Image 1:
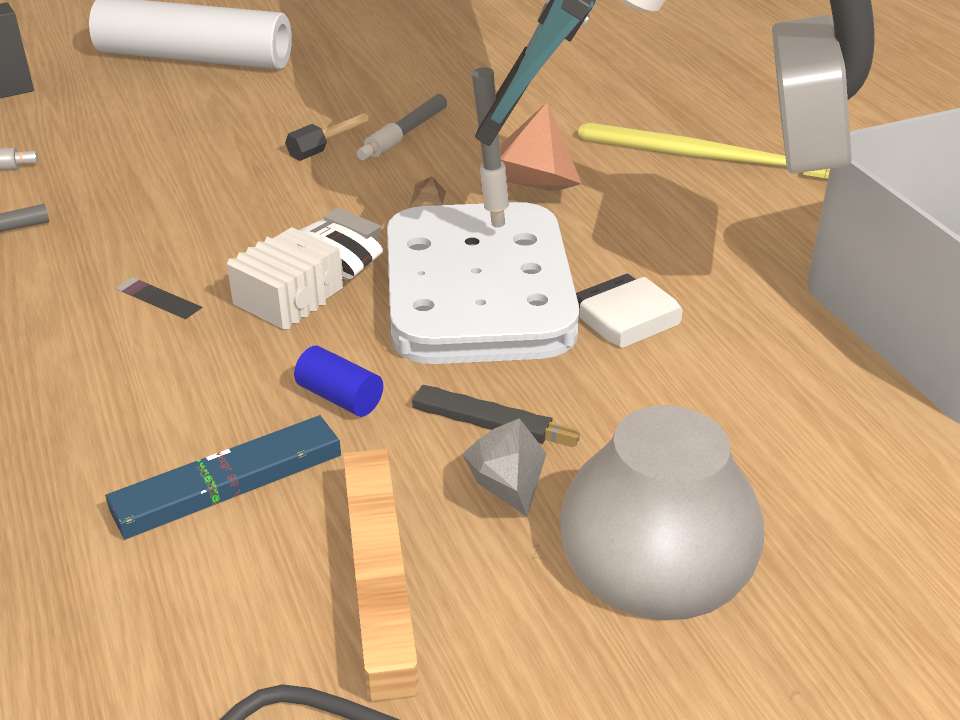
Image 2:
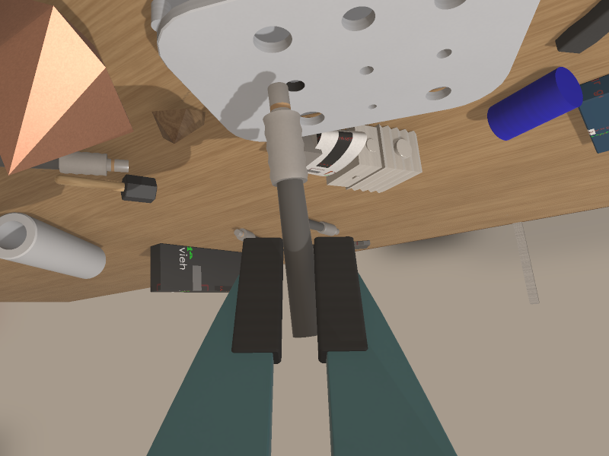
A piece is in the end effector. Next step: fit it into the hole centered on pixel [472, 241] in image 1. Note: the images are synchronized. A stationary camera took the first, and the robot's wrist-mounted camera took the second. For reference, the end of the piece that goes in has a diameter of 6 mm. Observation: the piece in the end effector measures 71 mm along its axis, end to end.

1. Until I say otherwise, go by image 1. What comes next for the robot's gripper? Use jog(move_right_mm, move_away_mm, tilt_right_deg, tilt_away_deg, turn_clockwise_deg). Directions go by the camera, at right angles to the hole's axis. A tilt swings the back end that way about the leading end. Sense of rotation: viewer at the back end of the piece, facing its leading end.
jog(-11.3, -3.6, 6, 2, 0)
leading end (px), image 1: (498,223)
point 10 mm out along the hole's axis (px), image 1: (472,221)
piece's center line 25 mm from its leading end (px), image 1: (493,173)
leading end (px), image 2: (277,87)
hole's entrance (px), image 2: (294,86)
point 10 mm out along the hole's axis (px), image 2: (297,114)
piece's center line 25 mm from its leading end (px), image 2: (288,169)
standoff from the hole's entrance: 7 mm
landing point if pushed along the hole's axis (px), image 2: (276,67)
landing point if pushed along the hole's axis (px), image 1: (498,237)
